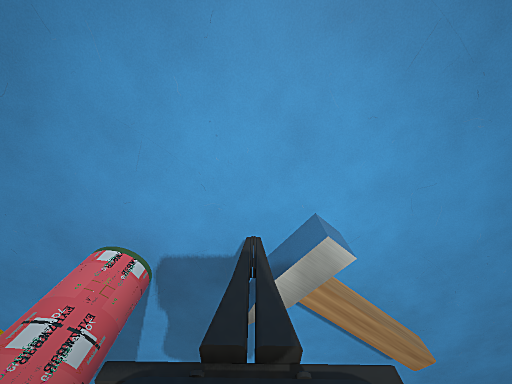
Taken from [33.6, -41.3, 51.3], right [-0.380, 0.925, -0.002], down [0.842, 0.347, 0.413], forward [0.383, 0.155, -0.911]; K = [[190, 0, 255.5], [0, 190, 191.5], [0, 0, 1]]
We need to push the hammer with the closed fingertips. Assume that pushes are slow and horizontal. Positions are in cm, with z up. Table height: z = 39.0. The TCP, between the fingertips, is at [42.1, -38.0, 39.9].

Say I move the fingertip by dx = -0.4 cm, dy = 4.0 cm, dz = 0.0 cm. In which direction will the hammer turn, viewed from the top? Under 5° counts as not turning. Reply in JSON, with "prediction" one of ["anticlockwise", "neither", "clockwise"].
{"prediction": "clockwise"}

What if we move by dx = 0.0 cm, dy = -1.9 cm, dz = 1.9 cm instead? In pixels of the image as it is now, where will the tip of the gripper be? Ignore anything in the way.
[225, 250]

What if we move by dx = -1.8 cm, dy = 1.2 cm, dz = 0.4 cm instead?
[278, 230]

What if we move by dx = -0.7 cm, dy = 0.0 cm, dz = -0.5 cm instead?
[256, 229]
